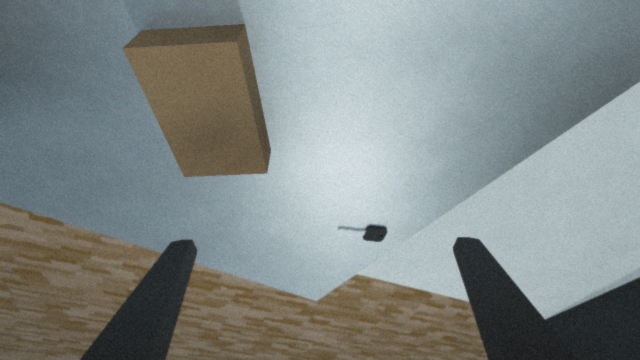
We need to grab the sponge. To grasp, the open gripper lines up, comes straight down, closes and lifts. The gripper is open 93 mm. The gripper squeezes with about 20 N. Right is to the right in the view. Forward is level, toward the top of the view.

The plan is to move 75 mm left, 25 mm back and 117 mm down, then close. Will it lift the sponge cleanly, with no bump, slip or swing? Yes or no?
Yes

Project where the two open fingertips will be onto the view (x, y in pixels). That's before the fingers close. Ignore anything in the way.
(141, 119) and (280, 117)

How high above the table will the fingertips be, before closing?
25 mm
